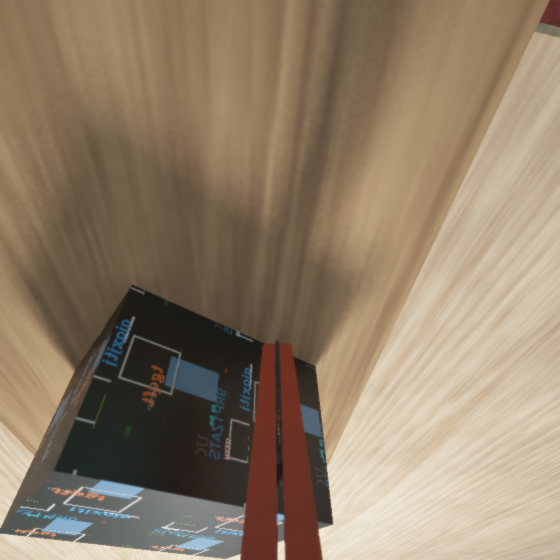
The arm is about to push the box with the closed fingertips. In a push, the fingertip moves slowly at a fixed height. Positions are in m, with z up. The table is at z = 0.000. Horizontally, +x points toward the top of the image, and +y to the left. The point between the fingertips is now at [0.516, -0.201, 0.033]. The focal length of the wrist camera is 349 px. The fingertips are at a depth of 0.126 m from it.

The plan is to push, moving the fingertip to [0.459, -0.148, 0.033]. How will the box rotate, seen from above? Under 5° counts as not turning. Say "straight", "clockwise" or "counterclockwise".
counterclockwise

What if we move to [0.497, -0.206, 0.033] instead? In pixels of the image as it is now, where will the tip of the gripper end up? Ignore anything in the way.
[290, 382]

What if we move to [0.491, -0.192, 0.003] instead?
[256, 333]
